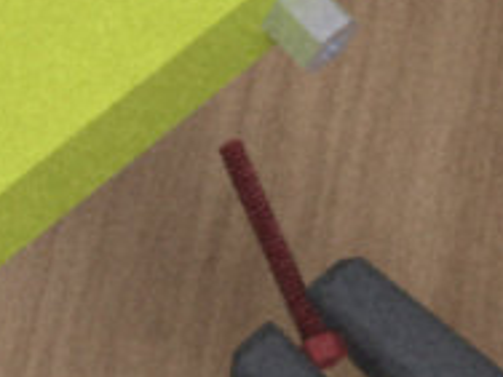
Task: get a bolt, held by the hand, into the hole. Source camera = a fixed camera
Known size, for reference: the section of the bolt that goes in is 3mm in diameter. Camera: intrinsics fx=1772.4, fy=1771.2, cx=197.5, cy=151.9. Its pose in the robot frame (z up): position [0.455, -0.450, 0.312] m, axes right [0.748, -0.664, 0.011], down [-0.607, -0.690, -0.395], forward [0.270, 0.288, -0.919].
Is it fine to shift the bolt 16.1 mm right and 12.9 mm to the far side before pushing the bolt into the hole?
Not yet. Tilt the bolt's tail end 19° right and 7° to the far side, pivoting on its leading end. Then make that move, and push it straight in.
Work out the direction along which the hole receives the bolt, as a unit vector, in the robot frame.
[0.00, 1.00, 0.00]
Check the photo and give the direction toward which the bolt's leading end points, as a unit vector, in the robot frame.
[0.34, 0.94, 0.00]
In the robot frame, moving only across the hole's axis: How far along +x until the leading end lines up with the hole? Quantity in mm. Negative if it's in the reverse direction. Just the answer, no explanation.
19.5
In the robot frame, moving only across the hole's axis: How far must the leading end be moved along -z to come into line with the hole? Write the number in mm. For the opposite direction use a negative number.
6.6
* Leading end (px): (229, 145)
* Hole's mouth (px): (333, 47)
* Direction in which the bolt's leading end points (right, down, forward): [-0.37, -0.85, 0.37]
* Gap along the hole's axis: 3.4 mm
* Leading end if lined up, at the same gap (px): (353, 66)
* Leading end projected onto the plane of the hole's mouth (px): (209, 124)
